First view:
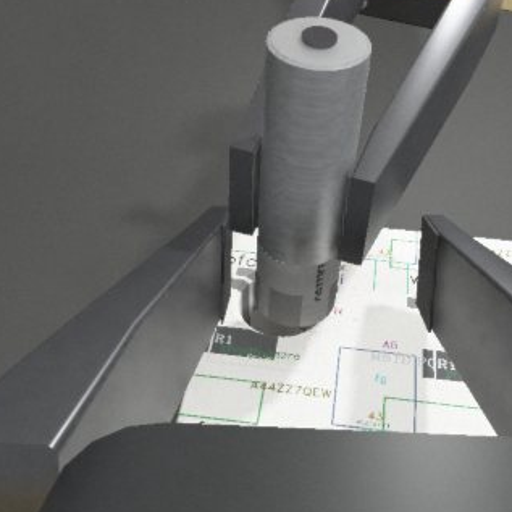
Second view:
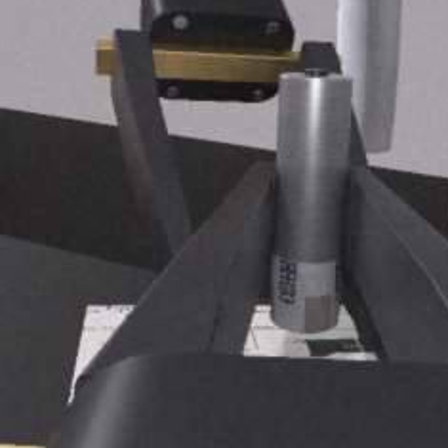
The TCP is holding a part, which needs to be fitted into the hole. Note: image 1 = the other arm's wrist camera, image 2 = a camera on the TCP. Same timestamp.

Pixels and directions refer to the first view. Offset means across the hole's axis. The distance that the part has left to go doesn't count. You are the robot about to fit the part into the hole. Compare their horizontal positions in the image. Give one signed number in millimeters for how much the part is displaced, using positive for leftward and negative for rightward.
-3 mm
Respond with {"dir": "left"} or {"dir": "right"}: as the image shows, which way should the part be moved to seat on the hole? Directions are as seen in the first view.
{"dir": "left"}
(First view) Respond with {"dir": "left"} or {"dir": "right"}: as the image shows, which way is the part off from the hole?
{"dir": "right"}
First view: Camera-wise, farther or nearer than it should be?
Nearer
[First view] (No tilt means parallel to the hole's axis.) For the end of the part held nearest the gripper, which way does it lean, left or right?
right
